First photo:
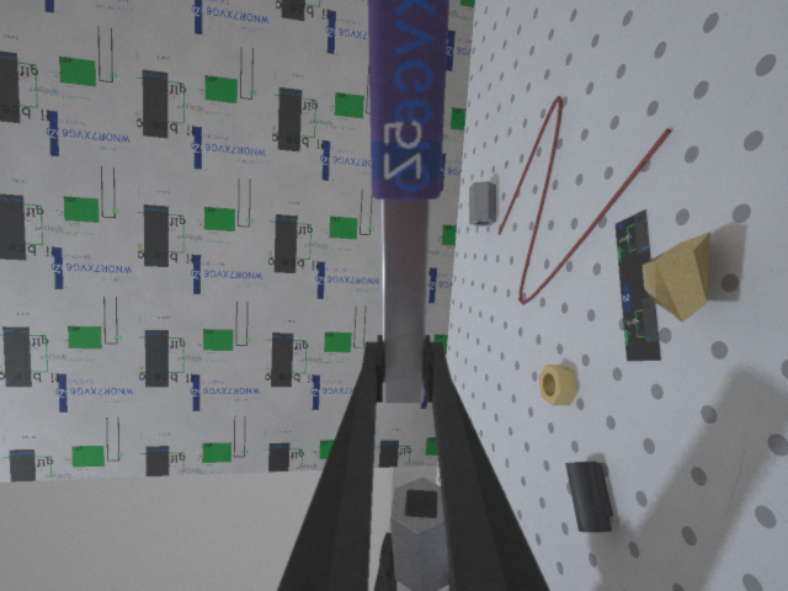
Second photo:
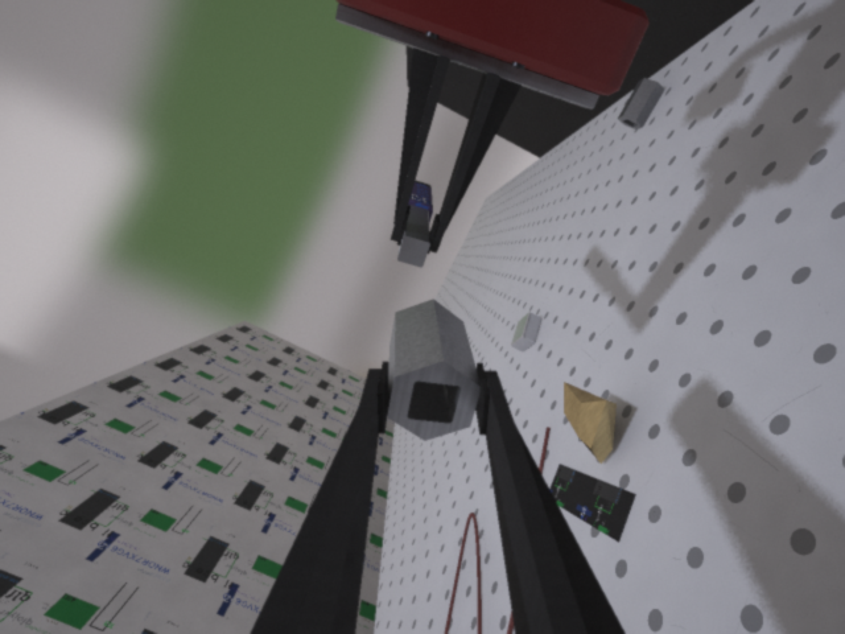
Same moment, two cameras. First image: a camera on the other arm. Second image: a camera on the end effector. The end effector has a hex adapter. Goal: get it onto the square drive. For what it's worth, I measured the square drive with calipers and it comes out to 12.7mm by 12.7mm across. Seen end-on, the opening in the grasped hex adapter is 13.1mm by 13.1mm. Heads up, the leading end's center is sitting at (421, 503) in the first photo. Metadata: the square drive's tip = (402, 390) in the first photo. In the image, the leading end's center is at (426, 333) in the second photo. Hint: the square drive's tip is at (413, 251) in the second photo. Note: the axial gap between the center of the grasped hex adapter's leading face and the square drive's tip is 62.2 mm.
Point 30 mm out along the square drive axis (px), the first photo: (402, 458)
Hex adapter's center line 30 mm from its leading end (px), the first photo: (423, 551)
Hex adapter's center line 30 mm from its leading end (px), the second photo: (431, 382)
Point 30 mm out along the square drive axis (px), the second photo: (411, 275)
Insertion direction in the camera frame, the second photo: [0.01, -0.45, 0.89]
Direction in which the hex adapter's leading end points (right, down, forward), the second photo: [-0.04, -0.46, 0.89]
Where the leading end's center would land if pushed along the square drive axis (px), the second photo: (425, 271)
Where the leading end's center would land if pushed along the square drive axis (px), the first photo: (426, 377)
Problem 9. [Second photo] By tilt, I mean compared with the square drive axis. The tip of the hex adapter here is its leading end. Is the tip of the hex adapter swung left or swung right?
It's swung left.
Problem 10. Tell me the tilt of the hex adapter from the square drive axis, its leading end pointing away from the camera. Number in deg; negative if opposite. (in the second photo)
-1
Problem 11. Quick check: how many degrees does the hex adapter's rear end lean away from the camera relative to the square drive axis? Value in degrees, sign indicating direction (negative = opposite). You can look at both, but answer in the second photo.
1
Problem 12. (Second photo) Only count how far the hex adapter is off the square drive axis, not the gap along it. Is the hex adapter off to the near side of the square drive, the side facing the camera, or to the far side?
far
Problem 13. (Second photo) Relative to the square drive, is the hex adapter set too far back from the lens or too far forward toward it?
Too far back from the lens, 9.6 mm.
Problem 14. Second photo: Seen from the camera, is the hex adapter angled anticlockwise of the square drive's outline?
Yes
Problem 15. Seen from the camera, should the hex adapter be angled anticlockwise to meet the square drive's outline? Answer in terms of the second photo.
No
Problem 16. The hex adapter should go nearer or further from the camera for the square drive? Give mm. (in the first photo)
Nearer, 8.2 mm.
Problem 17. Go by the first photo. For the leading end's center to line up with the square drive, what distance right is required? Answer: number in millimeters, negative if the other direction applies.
-7.8
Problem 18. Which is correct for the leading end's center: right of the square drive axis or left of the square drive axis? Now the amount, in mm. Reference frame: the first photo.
Right, 7.8 mm
